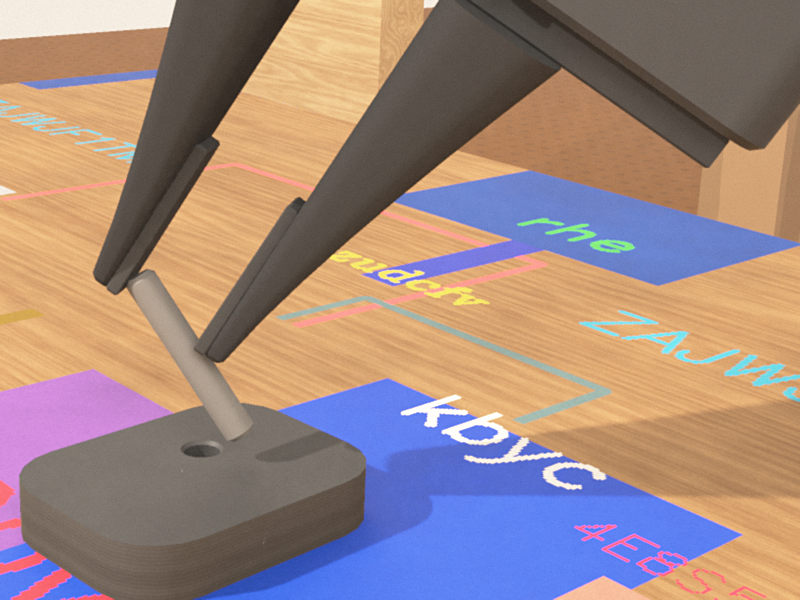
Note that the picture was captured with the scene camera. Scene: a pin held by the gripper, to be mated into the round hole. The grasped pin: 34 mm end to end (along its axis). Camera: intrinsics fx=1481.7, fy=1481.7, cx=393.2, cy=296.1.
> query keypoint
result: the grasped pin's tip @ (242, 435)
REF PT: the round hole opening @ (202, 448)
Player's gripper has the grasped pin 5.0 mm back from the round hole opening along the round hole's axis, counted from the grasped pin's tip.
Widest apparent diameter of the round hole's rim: 36 px
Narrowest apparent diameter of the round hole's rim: 15 px
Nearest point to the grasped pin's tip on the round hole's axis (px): (202, 423)
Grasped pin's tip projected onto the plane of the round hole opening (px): (242, 461)

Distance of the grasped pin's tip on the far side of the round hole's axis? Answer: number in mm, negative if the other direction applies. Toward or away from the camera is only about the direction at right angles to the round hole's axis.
-5.4

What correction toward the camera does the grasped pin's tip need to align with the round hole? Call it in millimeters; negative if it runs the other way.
-5.4

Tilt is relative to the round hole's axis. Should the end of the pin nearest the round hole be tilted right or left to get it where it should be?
left

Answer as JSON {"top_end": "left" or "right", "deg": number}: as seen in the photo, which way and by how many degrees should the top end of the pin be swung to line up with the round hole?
{"top_end": "right", "deg": 33}
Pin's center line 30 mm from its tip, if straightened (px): (244, 272)
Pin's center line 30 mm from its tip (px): (149, 293)

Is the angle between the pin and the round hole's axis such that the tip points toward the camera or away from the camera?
Toward

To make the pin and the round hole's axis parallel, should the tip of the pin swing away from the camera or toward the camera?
Away
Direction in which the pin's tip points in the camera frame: [0.51, 0.83, 0.21]
